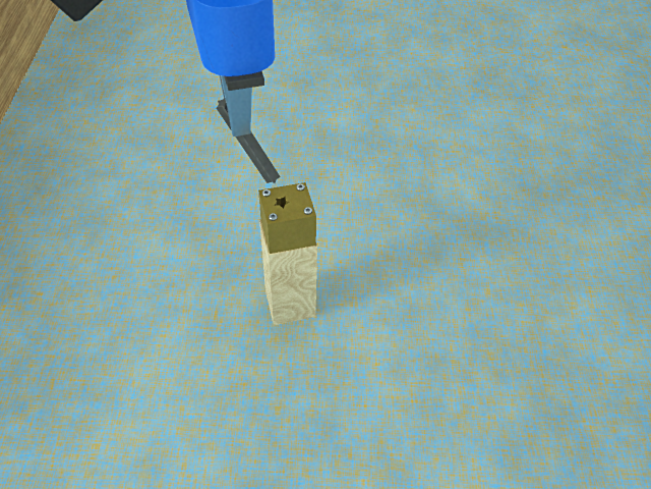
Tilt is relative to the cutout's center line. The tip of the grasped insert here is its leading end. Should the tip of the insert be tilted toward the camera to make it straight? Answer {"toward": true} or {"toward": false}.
{"toward": true}
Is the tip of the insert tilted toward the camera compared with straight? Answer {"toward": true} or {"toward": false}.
{"toward": false}
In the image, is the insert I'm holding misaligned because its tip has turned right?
Yes
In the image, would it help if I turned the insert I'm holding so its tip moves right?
No
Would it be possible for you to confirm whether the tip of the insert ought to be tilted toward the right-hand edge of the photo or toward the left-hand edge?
It ought to be tilted toward the left-hand edge.
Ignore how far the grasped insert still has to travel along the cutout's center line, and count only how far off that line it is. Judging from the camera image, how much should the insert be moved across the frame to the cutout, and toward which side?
5.4 mm toward the right
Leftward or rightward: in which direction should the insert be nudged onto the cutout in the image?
Rightward
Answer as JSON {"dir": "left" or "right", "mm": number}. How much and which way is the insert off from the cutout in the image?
{"dir": "left", "mm": 5.4}
